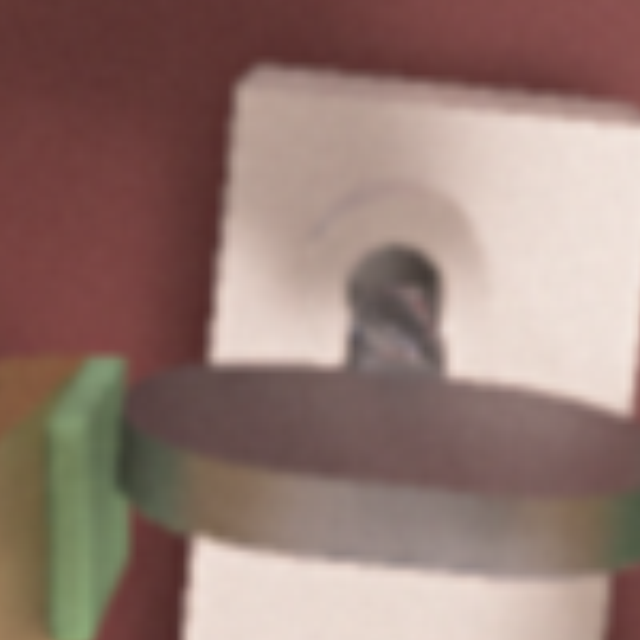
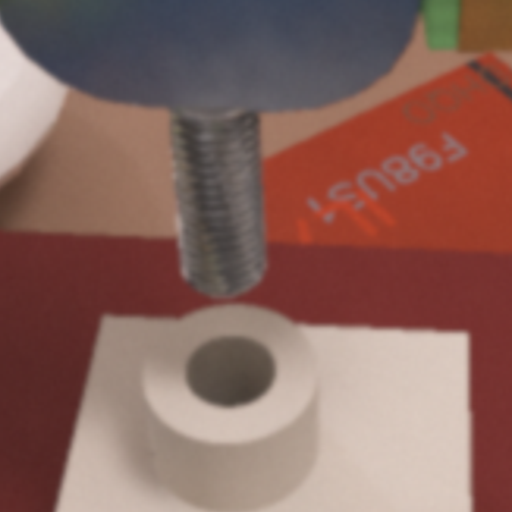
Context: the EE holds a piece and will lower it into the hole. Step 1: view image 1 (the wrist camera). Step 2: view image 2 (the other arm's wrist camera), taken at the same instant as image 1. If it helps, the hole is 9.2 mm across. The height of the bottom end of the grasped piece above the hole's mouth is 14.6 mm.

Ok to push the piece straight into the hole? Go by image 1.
Yes. It's lined up and straight, so push it straight in.
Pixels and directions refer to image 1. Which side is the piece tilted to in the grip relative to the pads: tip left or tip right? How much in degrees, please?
0°
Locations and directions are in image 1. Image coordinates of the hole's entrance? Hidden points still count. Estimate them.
x=395, y=293
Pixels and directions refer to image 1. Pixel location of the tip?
x=395, y=332
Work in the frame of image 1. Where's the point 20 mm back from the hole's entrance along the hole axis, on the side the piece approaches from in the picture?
x=395, y=349
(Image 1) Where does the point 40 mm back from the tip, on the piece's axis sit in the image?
x=395, y=496
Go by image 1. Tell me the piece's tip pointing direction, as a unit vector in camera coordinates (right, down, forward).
[0.00, -0.11, 0.99]
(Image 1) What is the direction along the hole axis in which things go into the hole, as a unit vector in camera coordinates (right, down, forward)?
[0.00, -0.11, 0.99]
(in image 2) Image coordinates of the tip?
x=224, y=268
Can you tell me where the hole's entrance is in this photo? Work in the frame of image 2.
x=230, y=370
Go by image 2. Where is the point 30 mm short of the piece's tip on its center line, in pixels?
x=207, y=8
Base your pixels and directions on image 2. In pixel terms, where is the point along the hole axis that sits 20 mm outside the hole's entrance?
x=221, y=226
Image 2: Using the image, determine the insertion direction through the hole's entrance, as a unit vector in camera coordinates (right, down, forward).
[0.01, 0.79, 0.61]
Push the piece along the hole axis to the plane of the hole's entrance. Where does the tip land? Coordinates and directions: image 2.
x=230, y=370
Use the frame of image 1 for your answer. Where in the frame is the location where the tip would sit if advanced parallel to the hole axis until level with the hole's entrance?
x=395, y=293
